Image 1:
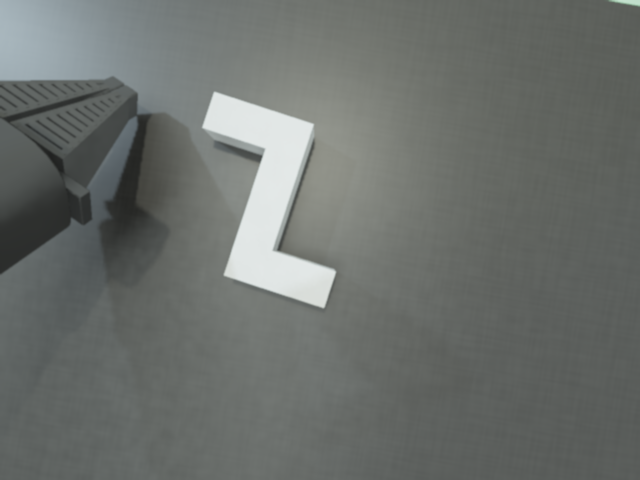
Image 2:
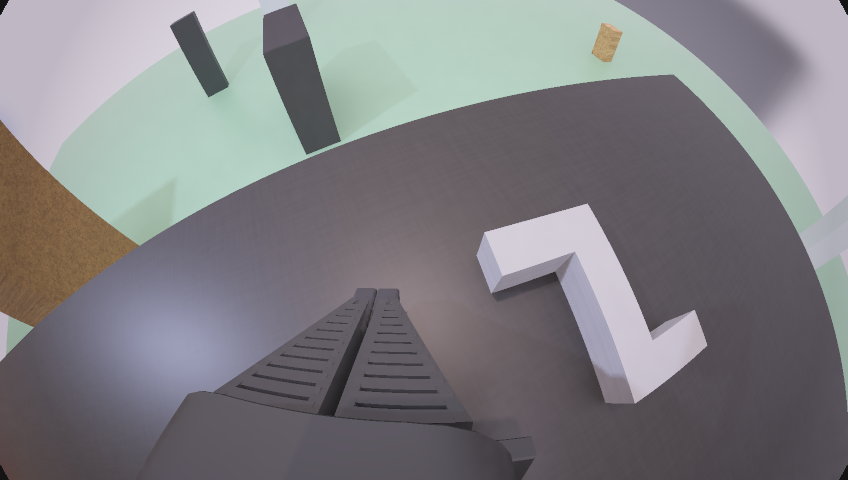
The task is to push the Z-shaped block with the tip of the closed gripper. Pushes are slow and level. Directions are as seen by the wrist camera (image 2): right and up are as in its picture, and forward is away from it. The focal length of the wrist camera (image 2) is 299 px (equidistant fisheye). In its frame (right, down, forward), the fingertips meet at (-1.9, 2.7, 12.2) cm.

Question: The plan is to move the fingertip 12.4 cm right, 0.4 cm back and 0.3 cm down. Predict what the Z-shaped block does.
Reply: It slides along with almost no turn.

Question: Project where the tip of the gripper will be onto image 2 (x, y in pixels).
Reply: (638, 301)

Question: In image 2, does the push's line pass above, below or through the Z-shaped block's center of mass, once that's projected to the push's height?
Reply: Through it

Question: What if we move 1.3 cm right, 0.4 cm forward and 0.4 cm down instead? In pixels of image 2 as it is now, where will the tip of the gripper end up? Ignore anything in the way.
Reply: (410, 311)
